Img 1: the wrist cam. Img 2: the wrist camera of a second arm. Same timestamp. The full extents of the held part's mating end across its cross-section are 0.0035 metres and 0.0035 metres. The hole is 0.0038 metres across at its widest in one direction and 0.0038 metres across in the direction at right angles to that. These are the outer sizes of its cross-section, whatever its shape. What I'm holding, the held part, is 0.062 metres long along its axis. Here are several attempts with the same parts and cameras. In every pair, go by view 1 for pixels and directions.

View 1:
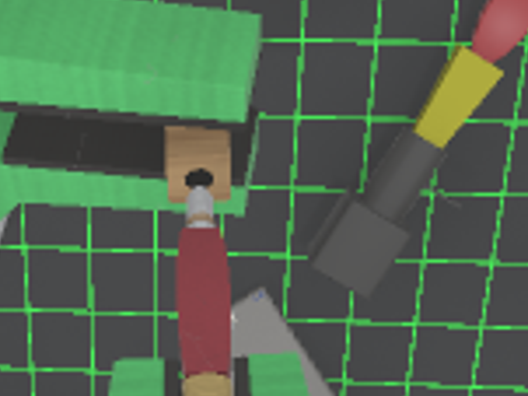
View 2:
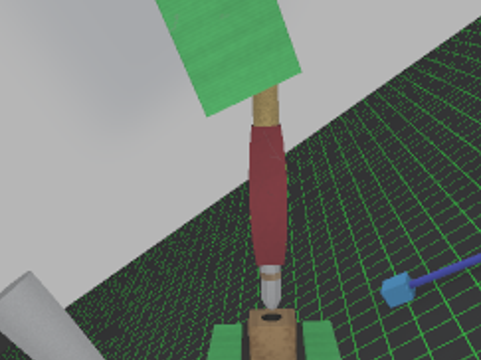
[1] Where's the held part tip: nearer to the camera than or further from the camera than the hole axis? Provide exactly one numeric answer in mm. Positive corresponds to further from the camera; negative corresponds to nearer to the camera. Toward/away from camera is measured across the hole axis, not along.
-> 0.0
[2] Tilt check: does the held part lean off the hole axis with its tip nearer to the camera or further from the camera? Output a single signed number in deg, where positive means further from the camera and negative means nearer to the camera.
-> 0.0
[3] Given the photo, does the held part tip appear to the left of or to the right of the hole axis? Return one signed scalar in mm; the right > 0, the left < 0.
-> 0.0
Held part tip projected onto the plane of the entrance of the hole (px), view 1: (198, 179)

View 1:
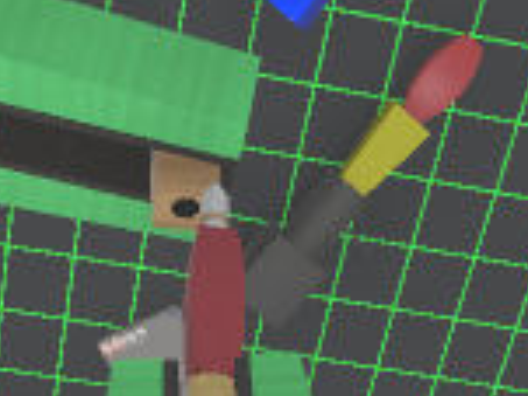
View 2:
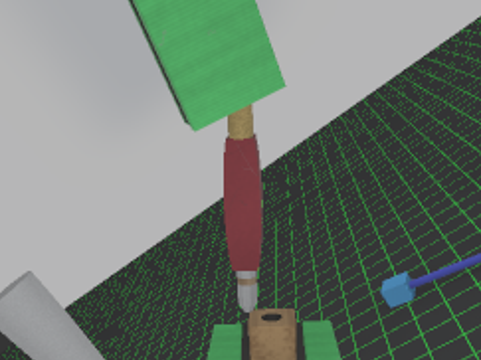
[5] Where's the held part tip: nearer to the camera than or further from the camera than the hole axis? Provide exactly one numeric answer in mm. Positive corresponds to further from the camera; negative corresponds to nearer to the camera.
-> -3.7
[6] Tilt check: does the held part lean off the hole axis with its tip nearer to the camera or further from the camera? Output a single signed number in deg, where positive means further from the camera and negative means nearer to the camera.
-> 0.0
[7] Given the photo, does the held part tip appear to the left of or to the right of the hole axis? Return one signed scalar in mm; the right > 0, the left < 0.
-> 4.1
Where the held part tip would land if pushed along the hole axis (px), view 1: (215, 187)

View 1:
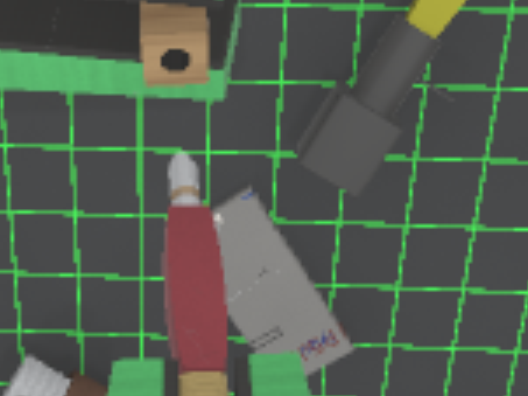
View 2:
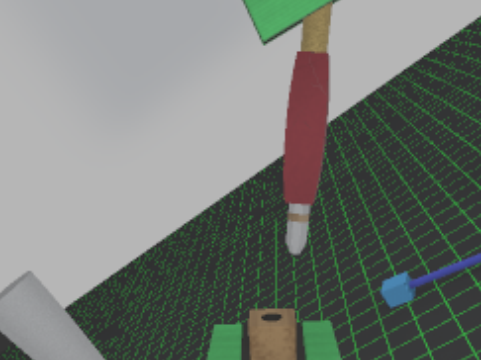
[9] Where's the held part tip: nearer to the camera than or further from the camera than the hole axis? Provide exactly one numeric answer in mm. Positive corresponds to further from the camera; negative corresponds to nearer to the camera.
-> 4.4
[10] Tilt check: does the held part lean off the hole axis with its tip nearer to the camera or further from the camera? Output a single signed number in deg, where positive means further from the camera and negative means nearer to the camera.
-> -5.9
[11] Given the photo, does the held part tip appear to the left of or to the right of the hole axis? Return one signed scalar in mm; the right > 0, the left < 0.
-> 0.3
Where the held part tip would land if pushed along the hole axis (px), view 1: (178, 86)

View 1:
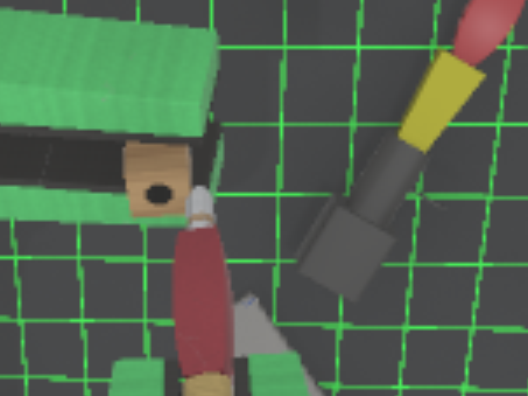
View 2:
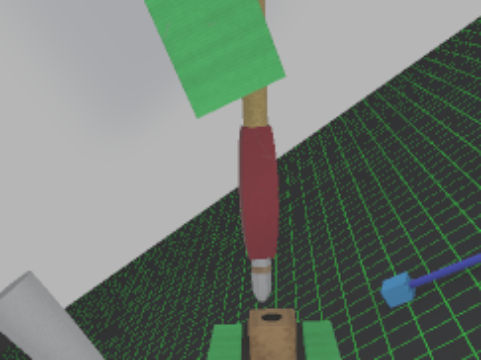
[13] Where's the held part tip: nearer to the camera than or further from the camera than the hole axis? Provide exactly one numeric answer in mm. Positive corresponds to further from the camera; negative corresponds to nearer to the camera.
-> -2.1
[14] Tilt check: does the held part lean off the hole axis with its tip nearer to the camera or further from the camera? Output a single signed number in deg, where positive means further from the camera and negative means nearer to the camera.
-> 0.0
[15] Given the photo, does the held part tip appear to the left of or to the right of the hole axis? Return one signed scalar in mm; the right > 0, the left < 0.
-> 5.4
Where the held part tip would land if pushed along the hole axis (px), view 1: (198, 182)

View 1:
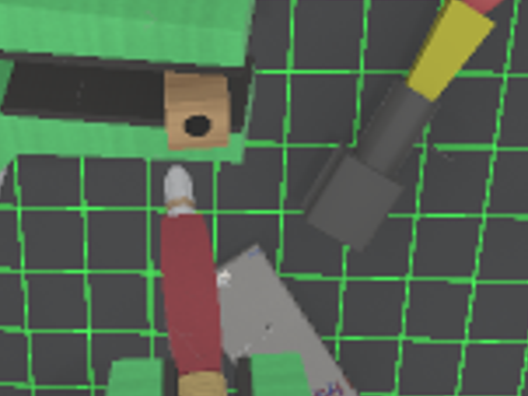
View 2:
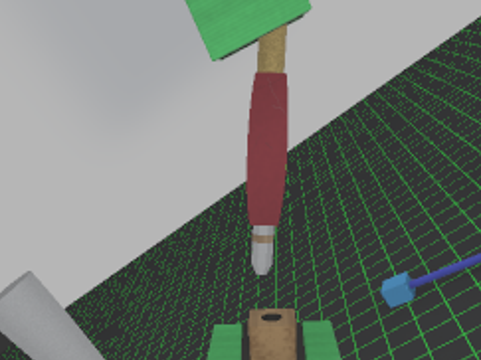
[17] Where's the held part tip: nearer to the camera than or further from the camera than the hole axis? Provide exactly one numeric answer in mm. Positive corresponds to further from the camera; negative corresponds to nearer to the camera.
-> -1.6
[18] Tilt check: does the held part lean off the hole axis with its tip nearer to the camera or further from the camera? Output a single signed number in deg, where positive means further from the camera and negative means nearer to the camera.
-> -4.7
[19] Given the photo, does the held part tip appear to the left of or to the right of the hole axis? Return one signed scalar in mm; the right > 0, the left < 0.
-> -3.2
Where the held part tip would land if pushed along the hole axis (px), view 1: (173, 118)
